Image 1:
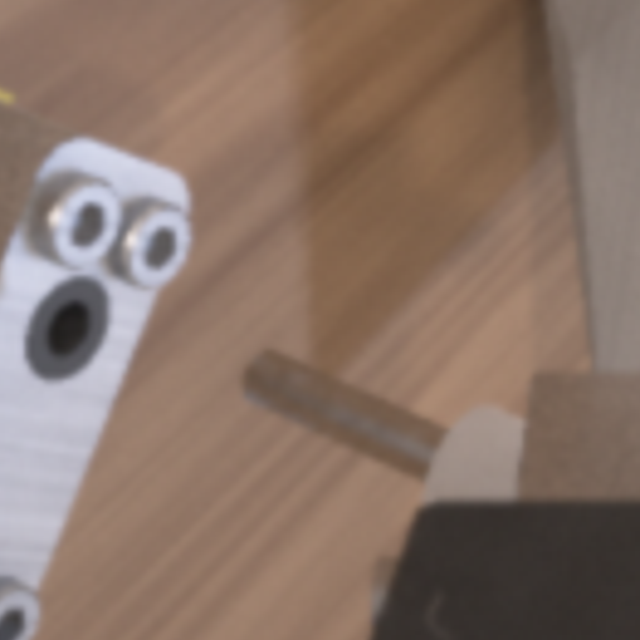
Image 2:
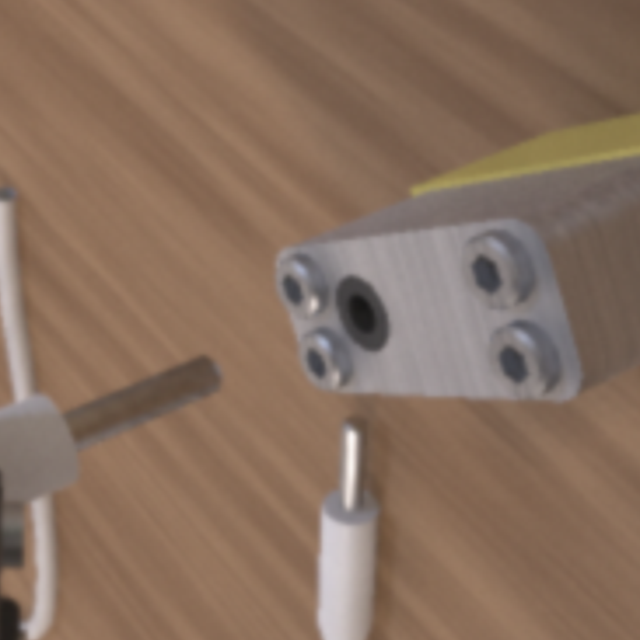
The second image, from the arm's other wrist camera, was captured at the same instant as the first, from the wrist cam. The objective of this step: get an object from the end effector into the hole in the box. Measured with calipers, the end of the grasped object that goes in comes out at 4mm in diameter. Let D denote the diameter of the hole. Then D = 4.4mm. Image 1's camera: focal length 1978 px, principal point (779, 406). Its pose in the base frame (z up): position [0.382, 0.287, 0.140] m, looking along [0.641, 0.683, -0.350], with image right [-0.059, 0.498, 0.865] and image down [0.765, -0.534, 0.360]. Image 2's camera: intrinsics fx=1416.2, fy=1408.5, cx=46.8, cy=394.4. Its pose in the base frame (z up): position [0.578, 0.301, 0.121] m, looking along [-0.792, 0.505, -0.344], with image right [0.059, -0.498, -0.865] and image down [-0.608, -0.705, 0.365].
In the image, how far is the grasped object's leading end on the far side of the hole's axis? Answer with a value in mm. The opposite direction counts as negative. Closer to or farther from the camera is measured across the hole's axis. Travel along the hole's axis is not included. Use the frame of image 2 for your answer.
2.7
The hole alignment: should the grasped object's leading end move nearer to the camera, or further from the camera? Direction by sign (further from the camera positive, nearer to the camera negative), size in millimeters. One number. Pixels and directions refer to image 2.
-2.7
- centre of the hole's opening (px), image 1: (68, 328)
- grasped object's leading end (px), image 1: (255, 373)
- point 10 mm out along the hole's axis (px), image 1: (172, 377)
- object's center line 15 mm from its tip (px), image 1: (428, 452)
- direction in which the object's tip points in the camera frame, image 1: [-0.87, -0.36, 0.34]
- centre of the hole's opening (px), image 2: (362, 313)
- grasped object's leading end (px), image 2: (214, 371)
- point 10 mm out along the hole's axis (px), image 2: (281, 349)
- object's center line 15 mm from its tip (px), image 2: (82, 427)
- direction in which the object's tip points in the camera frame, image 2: [0.87, -0.36, 0.34]
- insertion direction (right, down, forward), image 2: [0.87, -0.36, 0.34]
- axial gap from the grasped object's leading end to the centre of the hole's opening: 16.3 mm
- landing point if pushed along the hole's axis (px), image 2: (346, 314)
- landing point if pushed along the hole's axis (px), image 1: (82, 293)
